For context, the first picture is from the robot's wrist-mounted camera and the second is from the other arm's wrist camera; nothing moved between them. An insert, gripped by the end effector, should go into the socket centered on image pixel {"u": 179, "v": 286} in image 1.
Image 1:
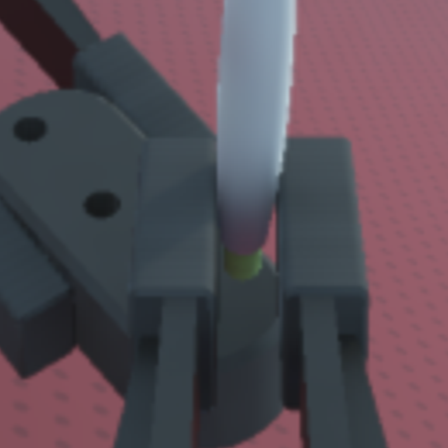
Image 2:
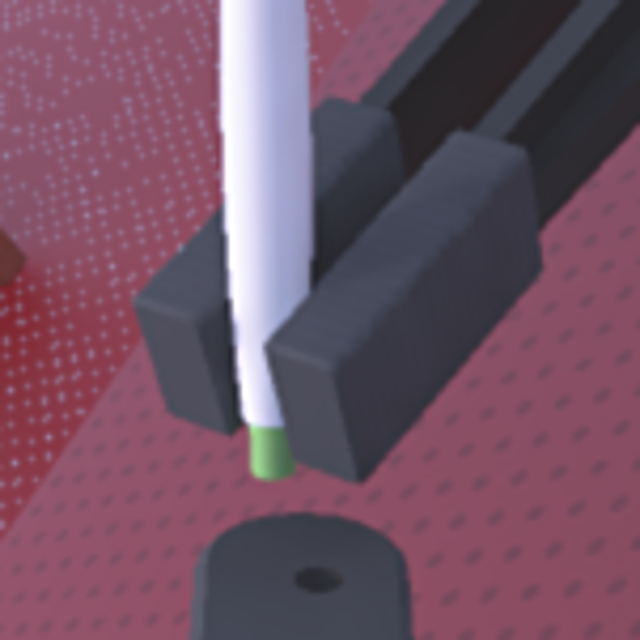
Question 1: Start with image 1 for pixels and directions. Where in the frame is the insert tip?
[241, 266]

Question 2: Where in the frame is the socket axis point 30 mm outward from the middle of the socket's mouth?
[169, 94]

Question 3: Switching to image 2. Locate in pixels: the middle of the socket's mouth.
[318, 579]

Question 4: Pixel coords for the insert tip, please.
[274, 470]

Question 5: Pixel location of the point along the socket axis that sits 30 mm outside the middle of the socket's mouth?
[321, 246]

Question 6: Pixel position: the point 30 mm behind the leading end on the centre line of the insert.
[266, 119]

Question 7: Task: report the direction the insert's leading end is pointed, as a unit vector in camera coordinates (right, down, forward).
[0.01, 0.83, 0.56]

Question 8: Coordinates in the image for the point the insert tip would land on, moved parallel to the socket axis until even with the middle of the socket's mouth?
[275, 539]

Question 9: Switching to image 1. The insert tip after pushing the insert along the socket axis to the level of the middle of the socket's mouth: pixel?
[242, 306]

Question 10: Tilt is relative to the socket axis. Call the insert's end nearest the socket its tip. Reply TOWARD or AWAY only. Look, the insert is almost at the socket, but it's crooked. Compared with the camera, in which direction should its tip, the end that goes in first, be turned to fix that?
TOWARD

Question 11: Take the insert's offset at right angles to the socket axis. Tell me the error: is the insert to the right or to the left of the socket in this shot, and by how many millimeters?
To the right, 6.8 millimeters

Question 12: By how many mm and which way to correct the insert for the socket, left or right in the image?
6.8 mm left

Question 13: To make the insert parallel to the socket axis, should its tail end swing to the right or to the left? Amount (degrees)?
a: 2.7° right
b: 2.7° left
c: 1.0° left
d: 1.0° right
b

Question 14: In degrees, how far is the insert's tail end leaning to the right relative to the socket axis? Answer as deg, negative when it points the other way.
2.7

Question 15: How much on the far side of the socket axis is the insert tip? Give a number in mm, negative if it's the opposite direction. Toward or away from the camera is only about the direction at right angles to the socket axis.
-3.1

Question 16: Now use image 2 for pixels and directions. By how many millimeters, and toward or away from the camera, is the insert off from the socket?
6.4 mm away from the camera.

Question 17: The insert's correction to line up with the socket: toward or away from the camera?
Toward

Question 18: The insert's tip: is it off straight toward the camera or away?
Toward, by 3.4°.
